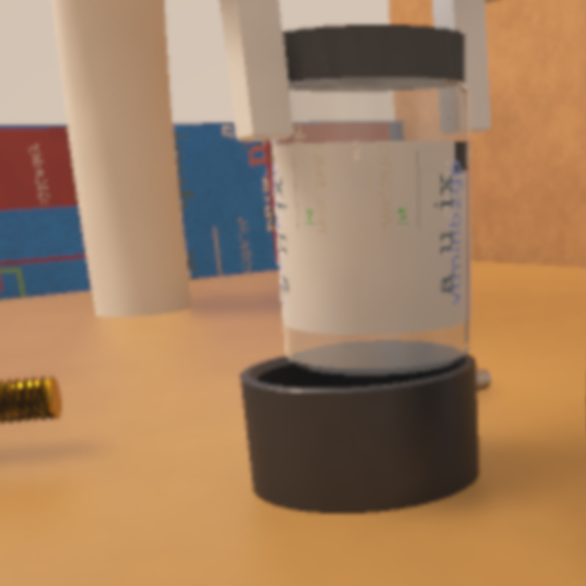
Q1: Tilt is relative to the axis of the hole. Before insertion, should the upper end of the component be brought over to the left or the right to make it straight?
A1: left

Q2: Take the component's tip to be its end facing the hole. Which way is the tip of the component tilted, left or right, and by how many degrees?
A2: Left, 2 degrees

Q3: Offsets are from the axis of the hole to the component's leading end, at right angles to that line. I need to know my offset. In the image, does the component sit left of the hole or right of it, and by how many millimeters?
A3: Right of it, 6 mm
